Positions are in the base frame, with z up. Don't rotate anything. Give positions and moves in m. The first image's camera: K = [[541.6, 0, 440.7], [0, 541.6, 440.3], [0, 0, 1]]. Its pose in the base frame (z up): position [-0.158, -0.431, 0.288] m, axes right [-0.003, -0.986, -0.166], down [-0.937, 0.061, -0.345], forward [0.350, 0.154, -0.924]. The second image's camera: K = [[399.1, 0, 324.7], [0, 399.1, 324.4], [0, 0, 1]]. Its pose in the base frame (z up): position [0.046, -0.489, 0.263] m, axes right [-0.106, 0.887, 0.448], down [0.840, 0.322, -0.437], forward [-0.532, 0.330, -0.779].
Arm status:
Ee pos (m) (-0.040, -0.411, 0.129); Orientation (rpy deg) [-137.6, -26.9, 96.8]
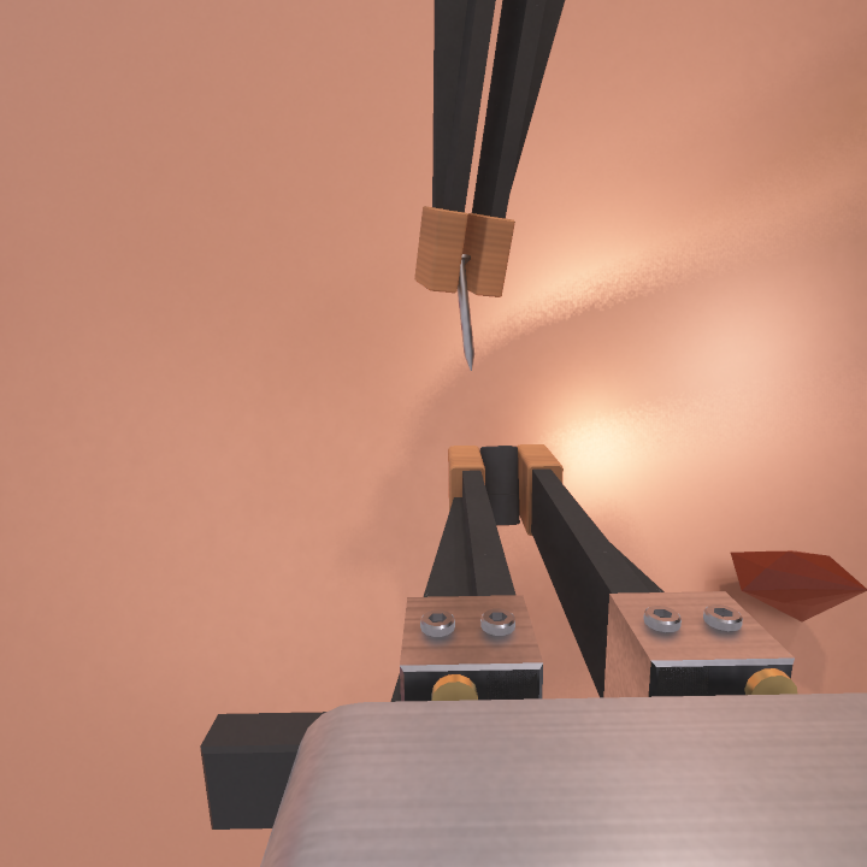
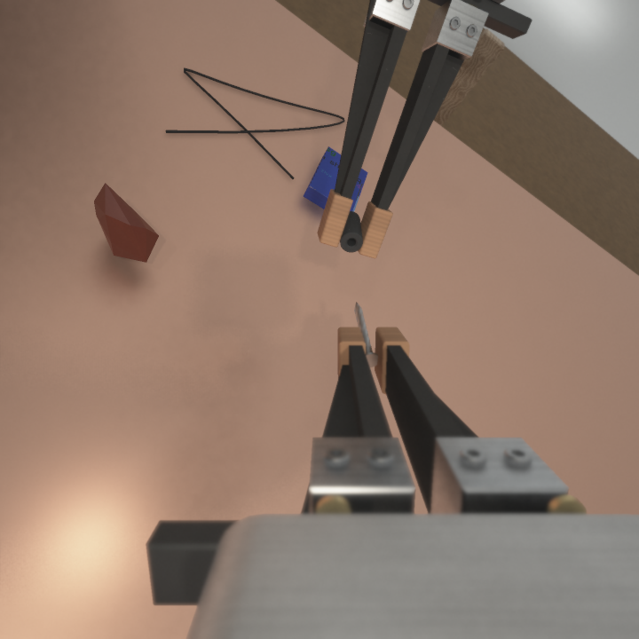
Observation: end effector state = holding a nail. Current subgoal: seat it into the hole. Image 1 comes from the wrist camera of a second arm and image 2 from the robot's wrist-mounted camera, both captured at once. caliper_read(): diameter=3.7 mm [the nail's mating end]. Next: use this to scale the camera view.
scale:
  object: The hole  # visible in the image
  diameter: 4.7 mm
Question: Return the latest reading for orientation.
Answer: [-137.6, -26.9, 96.8]
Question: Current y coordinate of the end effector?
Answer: -0.411 m
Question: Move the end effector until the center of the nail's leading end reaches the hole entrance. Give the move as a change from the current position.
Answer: (-0.031, -0.009, 0.006)
